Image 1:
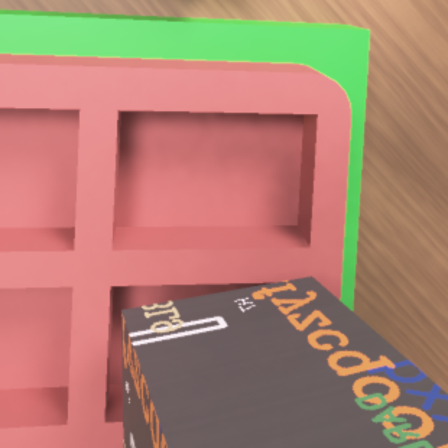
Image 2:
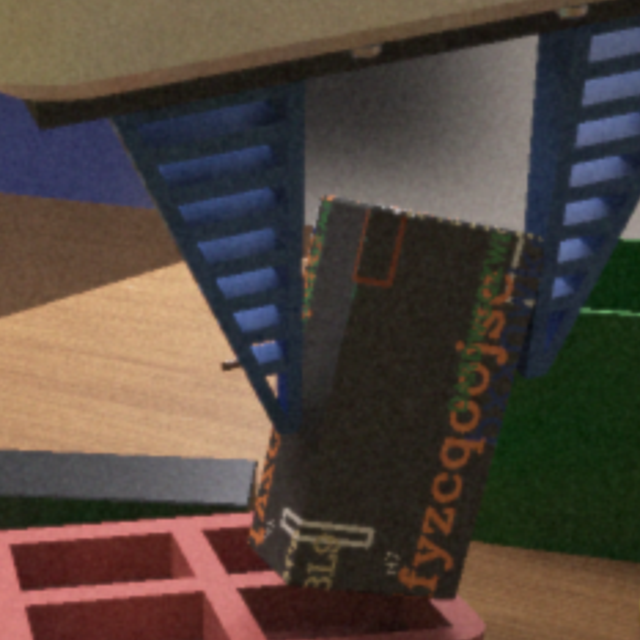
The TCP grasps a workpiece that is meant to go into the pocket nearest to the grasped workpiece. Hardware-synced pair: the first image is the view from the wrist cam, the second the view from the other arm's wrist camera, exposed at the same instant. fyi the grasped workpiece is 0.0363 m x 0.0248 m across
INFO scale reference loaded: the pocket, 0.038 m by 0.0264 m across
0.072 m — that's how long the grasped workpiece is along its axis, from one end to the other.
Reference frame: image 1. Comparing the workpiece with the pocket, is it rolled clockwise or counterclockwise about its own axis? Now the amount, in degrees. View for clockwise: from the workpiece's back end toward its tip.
3 degrees counterclockwise
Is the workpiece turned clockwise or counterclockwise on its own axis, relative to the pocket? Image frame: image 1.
Counterclockwise
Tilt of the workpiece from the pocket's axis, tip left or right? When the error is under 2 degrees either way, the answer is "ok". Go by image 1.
Left
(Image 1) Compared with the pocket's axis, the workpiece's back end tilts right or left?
Right
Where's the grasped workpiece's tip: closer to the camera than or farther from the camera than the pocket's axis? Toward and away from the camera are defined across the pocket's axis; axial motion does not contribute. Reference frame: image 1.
Closer
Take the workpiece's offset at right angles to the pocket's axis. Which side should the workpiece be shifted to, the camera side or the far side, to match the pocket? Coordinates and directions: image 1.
The far side, 1.8 mm.
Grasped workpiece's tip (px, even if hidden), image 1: (222, 358)
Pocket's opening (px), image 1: (208, 351)
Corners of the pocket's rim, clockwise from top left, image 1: (110, 286), (308, 281), (300, 412), (104, 422)
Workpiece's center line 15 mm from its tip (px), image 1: (249, 405)
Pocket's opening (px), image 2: (341, 606)
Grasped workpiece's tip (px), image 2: (348, 574)
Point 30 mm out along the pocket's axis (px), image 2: (349, 468)
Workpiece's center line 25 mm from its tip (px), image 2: (376, 456)
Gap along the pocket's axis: 6.2 mm
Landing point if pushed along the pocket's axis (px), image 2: (346, 601)
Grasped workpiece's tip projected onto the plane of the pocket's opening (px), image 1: (218, 339)
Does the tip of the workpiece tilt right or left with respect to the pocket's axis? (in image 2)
Left
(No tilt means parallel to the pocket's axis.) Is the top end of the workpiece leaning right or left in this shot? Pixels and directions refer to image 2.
Right.
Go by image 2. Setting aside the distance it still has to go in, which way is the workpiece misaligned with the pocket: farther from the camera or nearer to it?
Farther
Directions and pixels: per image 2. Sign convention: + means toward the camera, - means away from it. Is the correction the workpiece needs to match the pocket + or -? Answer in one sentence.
The correction is +.
